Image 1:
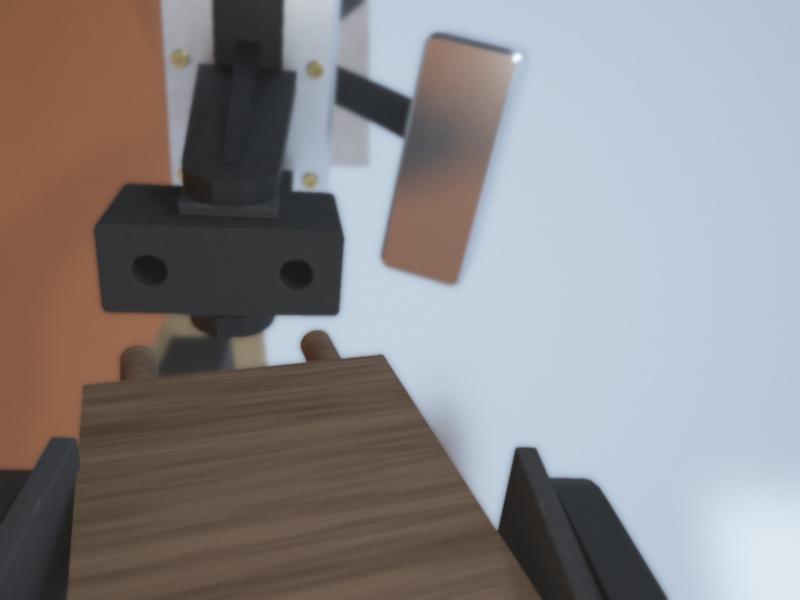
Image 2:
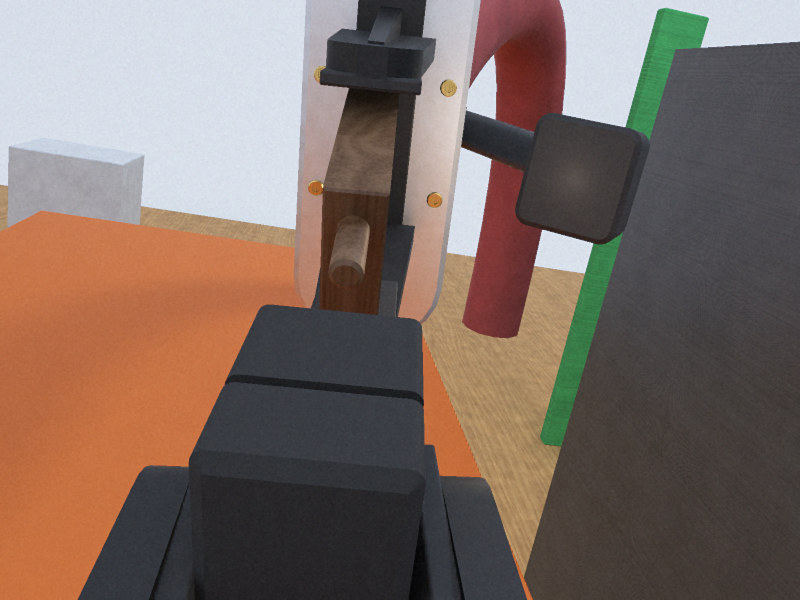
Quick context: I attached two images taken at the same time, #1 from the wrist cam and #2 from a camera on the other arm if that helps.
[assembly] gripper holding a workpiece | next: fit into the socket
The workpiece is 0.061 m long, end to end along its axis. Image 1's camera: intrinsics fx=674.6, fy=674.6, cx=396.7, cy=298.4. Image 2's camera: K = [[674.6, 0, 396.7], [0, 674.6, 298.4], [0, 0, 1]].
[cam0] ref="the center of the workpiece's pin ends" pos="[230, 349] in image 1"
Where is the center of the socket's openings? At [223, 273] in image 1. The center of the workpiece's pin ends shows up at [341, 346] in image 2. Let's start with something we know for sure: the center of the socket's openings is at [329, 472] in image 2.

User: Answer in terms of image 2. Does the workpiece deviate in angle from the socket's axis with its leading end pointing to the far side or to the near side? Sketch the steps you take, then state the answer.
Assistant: Leading end at [341, 346]
50 mm back along its center line: [366, 186]
If it were straight, that would be at [364, 231]
The difference has a component of 45.3 px to the near side
At about 4.55 px/mm, that's 45.3 / 4.55 = 10.0 mm
Its tail end leans asin(10.0 / 50) = 12° that way, so its leading end points to the far side
Final answer: Far side
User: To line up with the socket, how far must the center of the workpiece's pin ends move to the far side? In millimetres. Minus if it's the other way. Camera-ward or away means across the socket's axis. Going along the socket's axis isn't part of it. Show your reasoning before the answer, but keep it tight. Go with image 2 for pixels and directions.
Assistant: Image 2: leading end at [341, 346], socket at [329, 472]
Image 1: leading end at [230, 349], socket at [223, 273]
Let g be the gap along the axis, d the offset away from image 2's camera, and s the offset to the right in image 2
s ≈ -1.4 mm
In image 2 it looks 17.9 mm out along the axis: 0.65 g - 0.76 d - 0.01 s = 17.9
In image 1 it looks 2.9 mm across the axis (right is positive): -0.96 d - 0.26 s = 2.9
Solving: g = 24.4 mm, d = -2.6 mm
Final answer: 2.6
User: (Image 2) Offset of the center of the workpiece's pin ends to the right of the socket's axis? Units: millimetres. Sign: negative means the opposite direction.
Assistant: -1.4
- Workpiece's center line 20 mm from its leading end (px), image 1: [253, 431]
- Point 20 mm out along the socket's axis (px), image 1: [213, 327]
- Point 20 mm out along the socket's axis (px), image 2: [345, 379]
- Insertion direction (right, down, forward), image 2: [-0.02, 0.43, -0.90]
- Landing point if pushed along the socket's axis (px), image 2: [320, 452]
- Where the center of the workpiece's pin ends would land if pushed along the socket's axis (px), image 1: [239, 280]
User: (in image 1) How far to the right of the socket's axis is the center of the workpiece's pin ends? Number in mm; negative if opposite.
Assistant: 2.9
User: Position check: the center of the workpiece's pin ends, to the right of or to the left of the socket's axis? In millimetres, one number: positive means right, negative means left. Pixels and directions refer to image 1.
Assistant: 2.9
